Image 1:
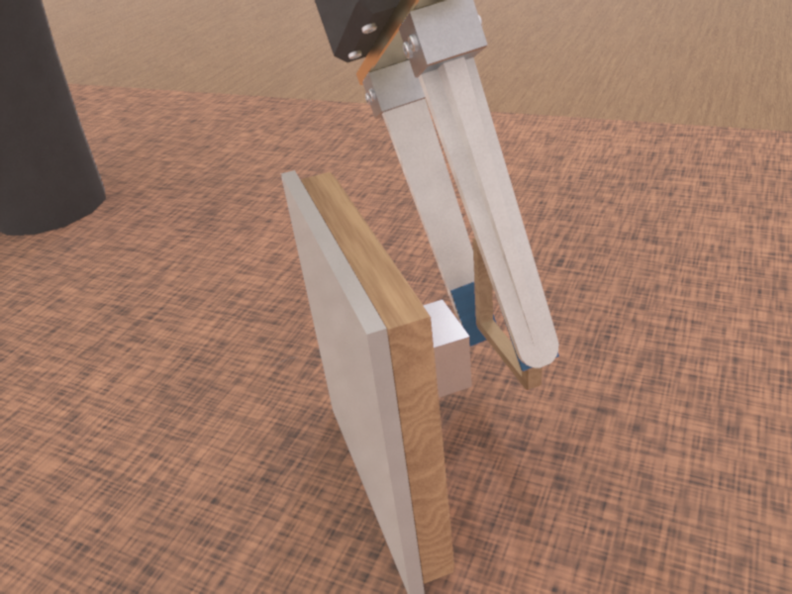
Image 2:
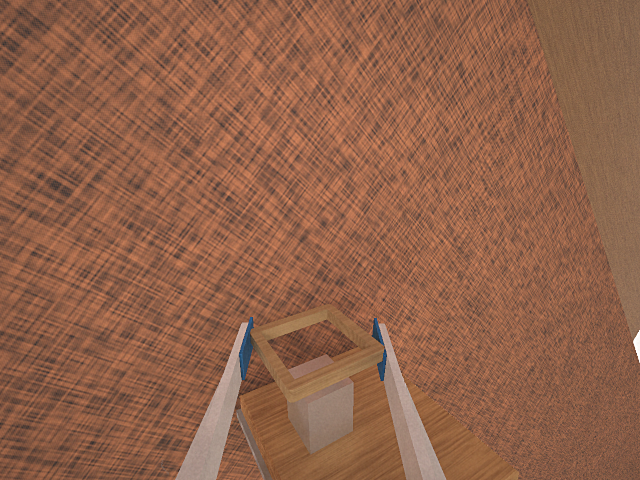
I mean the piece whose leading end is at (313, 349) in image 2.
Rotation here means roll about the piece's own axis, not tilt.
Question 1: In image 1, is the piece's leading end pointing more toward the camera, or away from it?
toward
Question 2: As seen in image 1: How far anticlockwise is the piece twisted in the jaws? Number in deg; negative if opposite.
-30
